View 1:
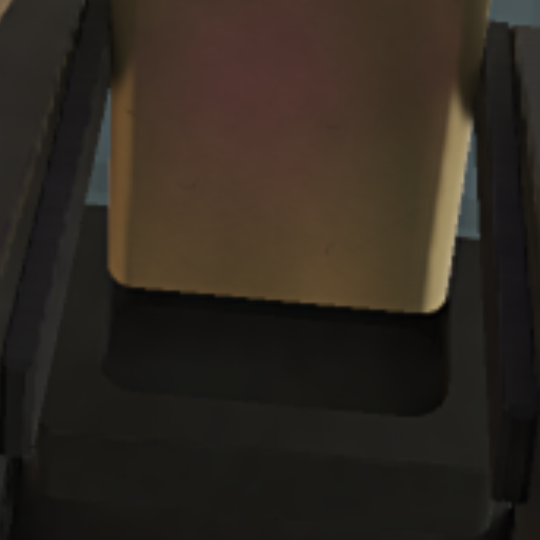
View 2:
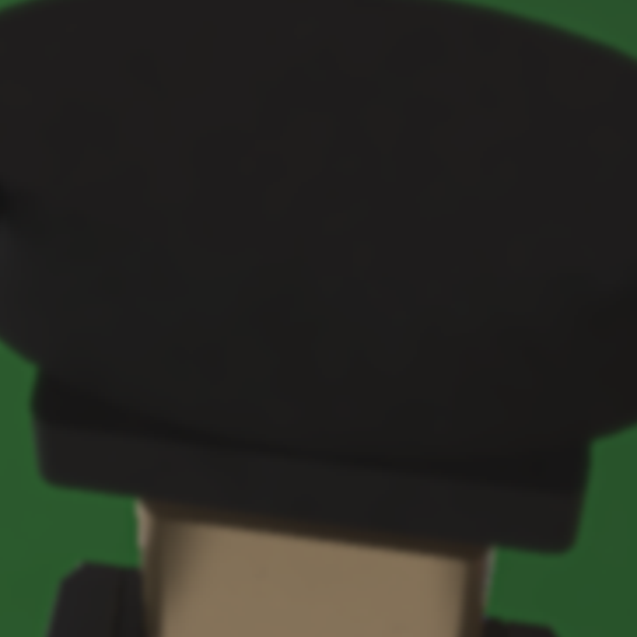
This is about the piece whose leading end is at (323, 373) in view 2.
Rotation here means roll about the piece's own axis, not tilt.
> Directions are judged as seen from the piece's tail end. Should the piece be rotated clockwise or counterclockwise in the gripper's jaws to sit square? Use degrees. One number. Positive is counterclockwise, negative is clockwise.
4.1
